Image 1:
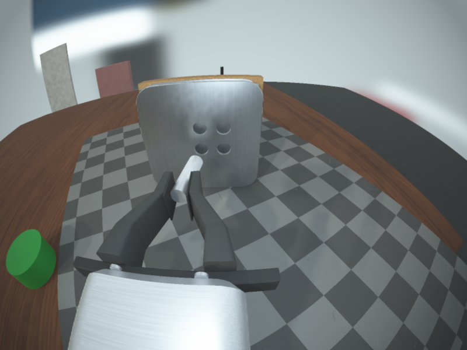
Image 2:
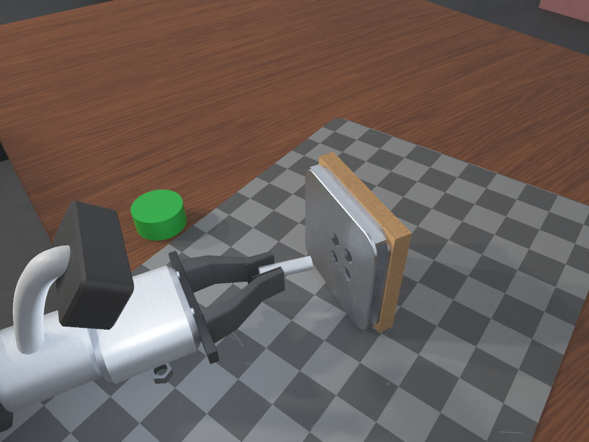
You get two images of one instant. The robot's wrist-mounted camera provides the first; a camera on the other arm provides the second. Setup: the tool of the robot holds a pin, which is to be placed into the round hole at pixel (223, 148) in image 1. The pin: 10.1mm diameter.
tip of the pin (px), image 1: [196, 161]
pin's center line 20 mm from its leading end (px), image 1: [187, 178]
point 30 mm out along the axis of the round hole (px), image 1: [223, 171]
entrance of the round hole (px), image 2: [346, 273]
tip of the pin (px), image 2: [311, 262]
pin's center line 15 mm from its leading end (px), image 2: [290, 267]
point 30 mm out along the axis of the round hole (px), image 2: [307, 288]
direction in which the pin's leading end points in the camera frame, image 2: [0.96, -0.19, 0.20]
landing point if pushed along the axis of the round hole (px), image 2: [332, 254]
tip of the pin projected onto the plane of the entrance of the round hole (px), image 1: [198, 149]
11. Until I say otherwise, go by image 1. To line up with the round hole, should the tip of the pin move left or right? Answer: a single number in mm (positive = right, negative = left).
19.7
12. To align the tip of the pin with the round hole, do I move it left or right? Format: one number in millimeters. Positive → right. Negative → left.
19.7
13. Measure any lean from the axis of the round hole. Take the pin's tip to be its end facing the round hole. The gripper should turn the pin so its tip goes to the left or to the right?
So the tip goes to the left.
